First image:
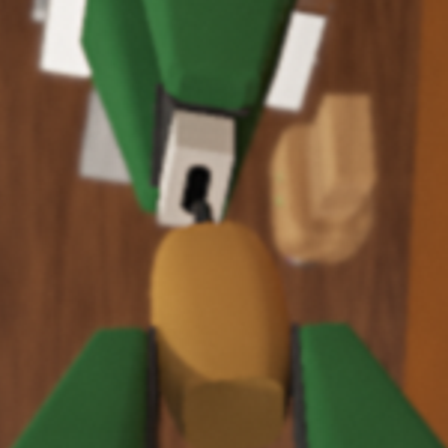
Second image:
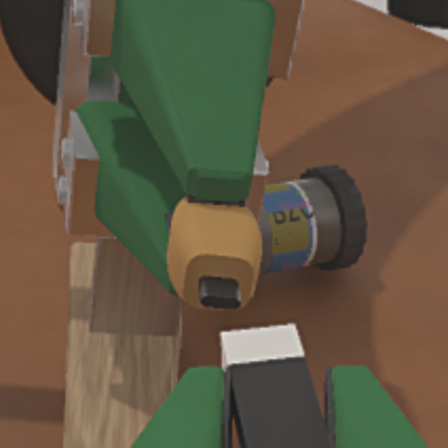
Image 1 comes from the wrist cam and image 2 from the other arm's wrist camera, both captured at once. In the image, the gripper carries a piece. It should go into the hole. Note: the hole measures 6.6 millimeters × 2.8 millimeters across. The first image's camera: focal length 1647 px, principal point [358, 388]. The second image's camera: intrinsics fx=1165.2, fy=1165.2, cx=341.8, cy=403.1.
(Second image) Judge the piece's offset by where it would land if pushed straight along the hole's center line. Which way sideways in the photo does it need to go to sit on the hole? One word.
right
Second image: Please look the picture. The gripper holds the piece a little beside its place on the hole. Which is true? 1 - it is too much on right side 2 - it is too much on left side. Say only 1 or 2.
2
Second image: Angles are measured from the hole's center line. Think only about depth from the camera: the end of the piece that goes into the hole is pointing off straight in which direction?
Toward the camera
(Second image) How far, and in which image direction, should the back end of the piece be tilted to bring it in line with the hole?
3° to the left
